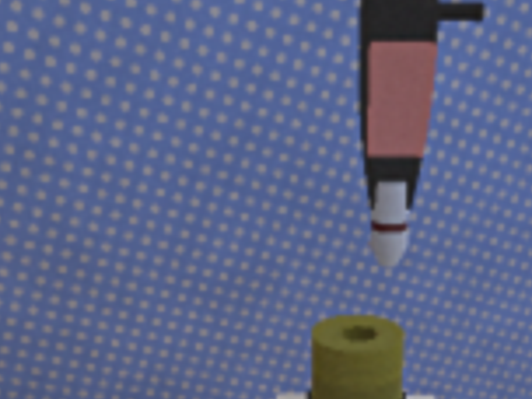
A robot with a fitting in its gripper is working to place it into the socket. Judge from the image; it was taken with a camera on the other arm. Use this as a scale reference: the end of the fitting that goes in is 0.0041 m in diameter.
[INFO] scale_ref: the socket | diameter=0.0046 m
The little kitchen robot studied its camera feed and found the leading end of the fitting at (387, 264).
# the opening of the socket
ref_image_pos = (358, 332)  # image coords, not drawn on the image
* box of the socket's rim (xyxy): [339, 324, 377, 340]
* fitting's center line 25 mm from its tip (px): (398, 19)
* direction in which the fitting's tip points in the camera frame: [-0.02, 0.88, 0.48]
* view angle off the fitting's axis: 71°
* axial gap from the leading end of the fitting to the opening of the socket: 0.90 cm
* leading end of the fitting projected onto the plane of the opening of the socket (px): (384, 339)
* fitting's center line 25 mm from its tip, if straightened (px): (398, 19)

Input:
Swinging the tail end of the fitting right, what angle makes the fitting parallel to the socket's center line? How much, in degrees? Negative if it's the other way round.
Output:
0

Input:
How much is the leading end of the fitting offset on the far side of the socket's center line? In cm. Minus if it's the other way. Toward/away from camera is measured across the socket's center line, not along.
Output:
-0.17

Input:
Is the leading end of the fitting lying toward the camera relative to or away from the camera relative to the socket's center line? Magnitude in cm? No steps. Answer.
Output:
toward, 0.17 cm

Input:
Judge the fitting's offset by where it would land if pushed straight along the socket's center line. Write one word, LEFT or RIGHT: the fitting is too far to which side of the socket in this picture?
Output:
RIGHT

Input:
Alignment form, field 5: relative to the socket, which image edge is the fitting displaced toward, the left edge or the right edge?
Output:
Right edge
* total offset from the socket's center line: 0.35 cm
